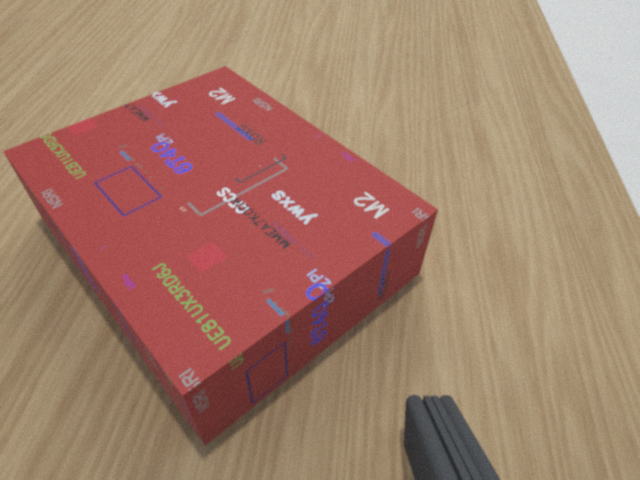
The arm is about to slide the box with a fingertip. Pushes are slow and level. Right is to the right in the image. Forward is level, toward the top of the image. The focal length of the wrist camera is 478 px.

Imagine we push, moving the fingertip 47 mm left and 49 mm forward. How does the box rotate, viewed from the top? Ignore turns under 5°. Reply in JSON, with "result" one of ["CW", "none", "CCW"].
{"result": "none"}

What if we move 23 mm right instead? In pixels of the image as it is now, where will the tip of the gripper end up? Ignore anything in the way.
(526, 424)

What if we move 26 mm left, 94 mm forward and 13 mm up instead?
(320, 138)

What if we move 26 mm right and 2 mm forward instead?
(534, 417)
